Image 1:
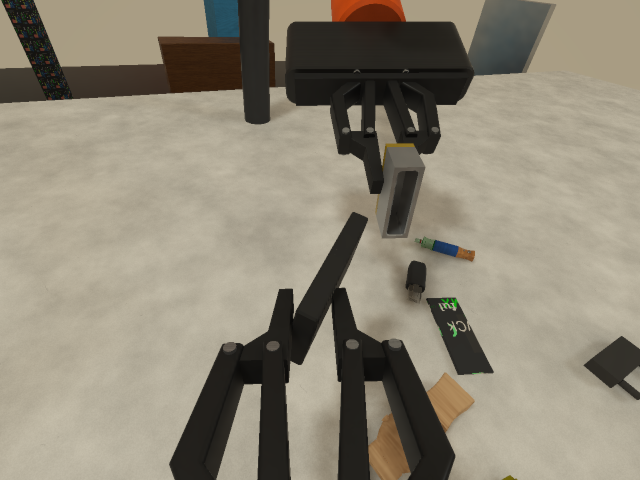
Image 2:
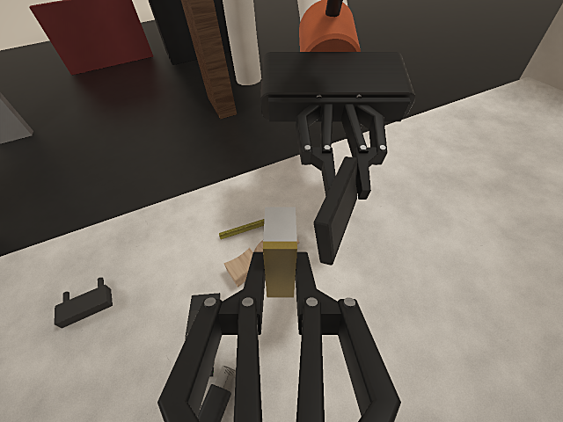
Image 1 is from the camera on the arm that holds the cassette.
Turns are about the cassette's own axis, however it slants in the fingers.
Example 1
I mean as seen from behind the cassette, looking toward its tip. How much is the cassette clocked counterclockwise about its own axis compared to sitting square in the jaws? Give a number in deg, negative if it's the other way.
-12

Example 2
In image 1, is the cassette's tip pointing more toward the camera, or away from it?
Away

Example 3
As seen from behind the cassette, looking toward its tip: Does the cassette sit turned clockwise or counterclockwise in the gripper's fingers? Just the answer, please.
Clockwise
